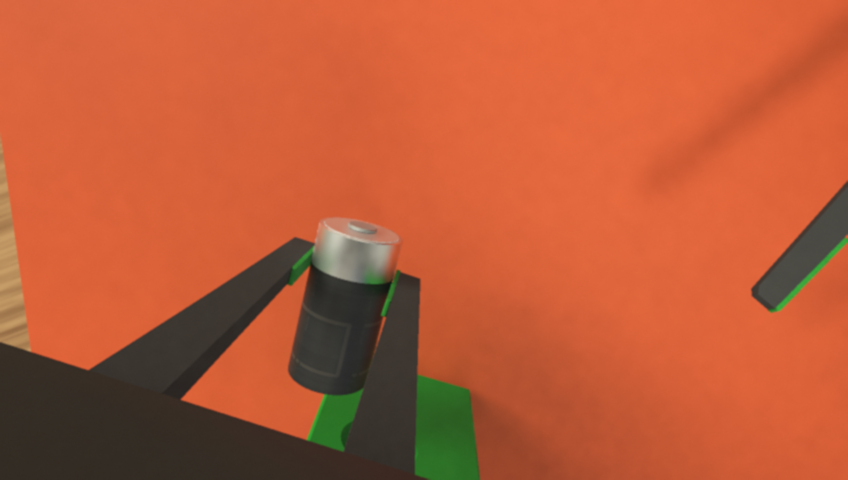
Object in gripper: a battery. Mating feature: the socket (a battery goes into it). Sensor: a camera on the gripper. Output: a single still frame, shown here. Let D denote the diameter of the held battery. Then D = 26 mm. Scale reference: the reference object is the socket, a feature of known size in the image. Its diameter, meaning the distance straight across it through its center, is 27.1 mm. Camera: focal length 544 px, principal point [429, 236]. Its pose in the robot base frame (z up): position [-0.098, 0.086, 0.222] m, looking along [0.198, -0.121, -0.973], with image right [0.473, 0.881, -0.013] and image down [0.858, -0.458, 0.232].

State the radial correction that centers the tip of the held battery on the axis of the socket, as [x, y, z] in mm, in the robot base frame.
[16.6, 16.3, -1.9]

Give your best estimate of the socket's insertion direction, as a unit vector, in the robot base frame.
[0.70, -0.71, 0.00]

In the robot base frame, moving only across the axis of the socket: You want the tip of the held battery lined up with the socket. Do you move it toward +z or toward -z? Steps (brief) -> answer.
Move to the right ≈ 23.3 mm, along [0.71, 0.70, 0.02]
Move further from the camera ≈ 2.3 mm, along [0.01, 0.01, -1.00]
z: 23.3 × 0.02 + 2.3 × -1.0 = -1.8 mm
Answer: -z

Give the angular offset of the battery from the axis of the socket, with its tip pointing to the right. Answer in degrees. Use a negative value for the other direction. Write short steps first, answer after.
Tip at [327, 374]
50 mm back along its center line: [362, 229]
If it were straight, that would be at [369, 231]
The difference has a component of 7.8 px to the left
At about 3.28 px/mm, that's 7.8 / 3.28 = 2.4 mm
Its rear end leans asin(2.4 / 50) = 3° that way, so its tip points to the right
Answer: 3

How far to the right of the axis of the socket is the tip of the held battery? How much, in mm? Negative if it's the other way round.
-23.3

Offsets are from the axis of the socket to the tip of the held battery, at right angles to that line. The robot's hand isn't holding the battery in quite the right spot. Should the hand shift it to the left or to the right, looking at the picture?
It should shift it to the right.

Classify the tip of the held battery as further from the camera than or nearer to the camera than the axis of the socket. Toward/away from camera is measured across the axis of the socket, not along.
Nearer

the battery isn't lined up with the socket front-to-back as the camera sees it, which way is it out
forward, toward the camera
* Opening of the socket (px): [379, 443]
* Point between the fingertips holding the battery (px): [356, 263]
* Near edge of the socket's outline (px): [374, 468]
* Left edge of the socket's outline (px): [341, 431]
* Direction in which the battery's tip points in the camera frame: [-0.25, 0.94, 0.22]
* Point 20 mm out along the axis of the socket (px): [396, 392]
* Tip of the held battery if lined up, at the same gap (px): [396, 391]
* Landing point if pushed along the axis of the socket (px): [312, 427]
